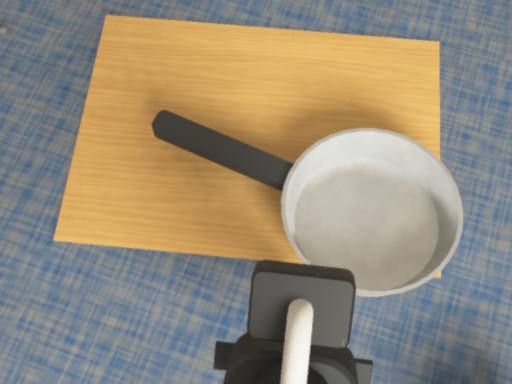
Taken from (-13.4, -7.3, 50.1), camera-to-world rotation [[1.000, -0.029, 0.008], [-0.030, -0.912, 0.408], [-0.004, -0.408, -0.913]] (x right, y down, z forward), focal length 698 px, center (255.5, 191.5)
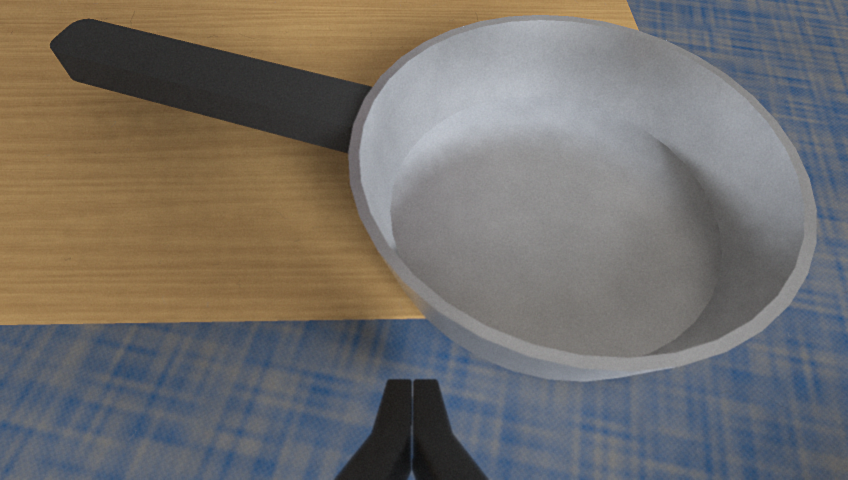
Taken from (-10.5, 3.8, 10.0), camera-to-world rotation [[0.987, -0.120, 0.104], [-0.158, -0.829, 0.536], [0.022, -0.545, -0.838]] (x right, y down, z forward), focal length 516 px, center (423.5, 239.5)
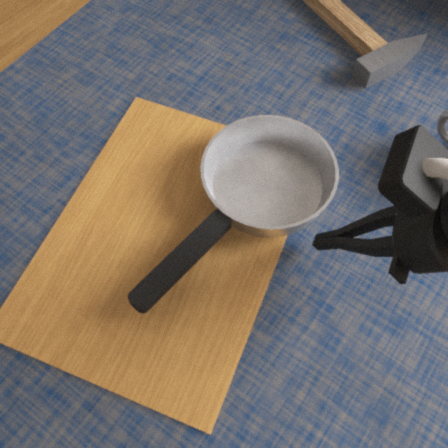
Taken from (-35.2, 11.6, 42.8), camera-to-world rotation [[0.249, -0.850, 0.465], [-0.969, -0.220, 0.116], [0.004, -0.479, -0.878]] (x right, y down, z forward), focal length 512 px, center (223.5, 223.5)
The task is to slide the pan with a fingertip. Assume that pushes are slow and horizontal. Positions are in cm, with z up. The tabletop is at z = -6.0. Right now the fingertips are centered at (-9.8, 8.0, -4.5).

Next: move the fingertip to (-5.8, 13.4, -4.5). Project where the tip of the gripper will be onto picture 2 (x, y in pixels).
(506, 222)

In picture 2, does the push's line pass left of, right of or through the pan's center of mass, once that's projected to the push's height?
Through it

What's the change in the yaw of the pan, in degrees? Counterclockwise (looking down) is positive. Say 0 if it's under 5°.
0
